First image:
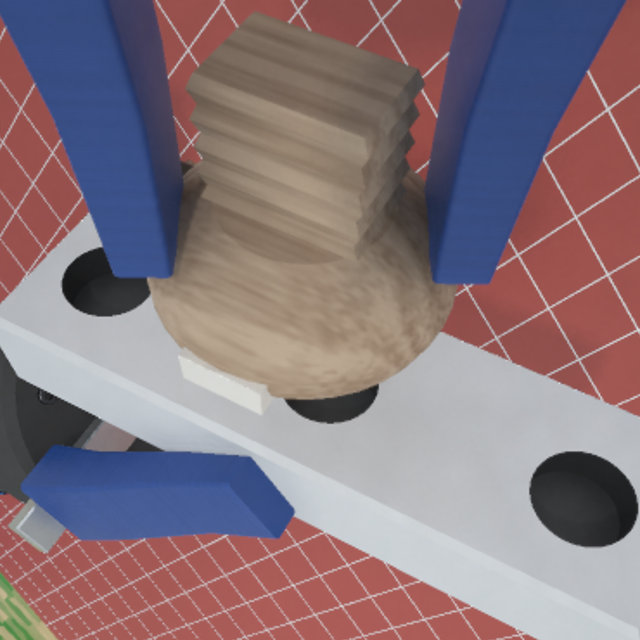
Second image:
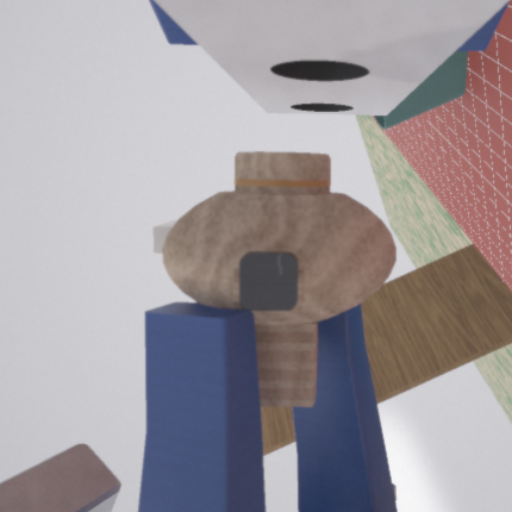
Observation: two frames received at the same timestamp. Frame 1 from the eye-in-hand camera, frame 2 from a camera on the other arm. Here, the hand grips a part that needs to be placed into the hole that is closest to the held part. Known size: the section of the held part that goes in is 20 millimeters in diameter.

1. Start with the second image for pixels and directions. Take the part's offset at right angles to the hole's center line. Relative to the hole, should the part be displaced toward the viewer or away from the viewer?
Away from the viewer
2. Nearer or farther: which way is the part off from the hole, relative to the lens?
Nearer
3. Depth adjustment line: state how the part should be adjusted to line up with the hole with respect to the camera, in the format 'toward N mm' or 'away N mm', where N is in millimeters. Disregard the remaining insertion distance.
away 2 mm
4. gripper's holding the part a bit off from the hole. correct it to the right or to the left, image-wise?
to the right
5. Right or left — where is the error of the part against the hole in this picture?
Left
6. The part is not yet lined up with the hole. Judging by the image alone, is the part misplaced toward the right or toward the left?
Toward the left
